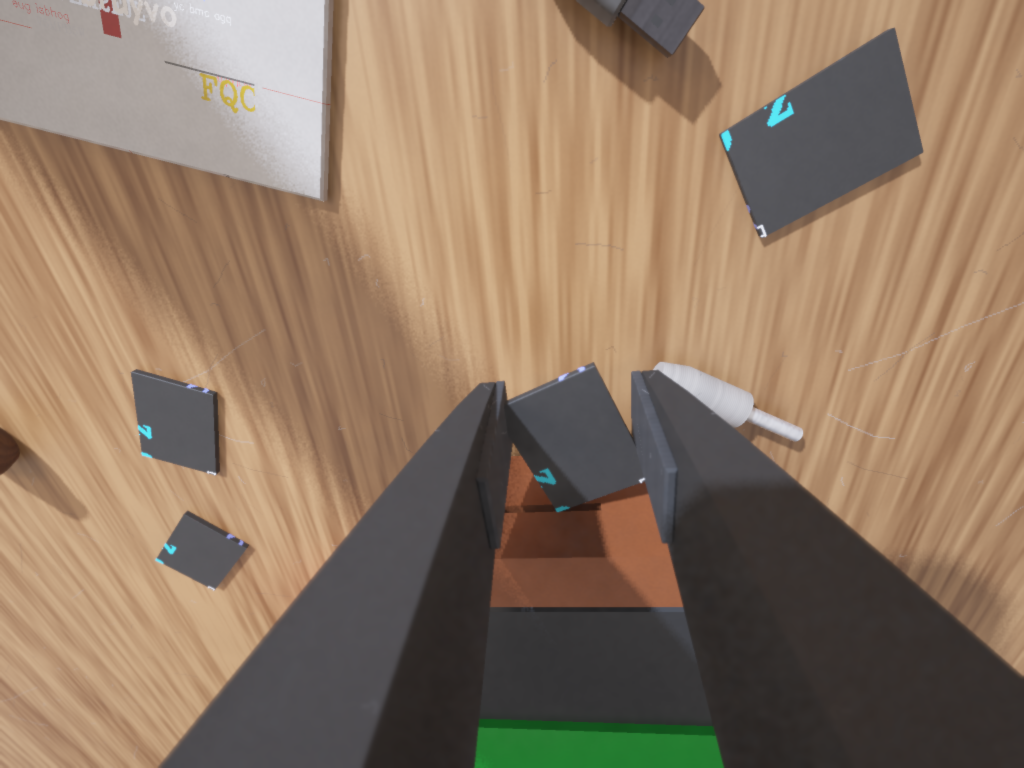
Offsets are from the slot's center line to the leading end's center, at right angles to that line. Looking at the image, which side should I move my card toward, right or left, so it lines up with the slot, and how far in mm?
Left, 12.8 mm
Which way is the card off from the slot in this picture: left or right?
right
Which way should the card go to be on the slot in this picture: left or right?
left
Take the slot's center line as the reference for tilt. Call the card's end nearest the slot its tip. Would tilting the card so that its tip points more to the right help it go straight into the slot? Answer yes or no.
no
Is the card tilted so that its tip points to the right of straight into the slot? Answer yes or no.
yes
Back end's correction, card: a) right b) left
a
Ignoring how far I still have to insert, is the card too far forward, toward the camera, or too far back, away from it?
It's too far forward.
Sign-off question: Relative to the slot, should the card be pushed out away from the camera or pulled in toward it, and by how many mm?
Out away from the camera, 1.7 mm
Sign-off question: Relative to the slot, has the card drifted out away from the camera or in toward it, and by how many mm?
In toward the camera, 1.7 mm
